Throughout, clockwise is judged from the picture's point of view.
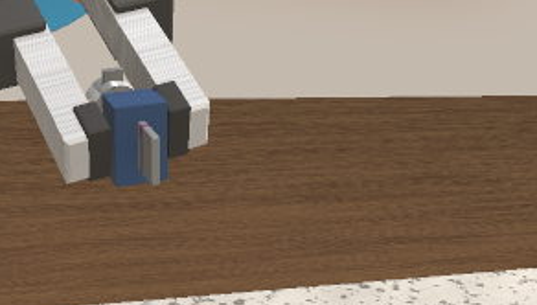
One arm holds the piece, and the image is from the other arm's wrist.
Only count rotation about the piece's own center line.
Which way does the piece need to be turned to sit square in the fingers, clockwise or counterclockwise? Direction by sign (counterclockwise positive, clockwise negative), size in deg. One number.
7
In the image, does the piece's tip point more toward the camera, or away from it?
Toward
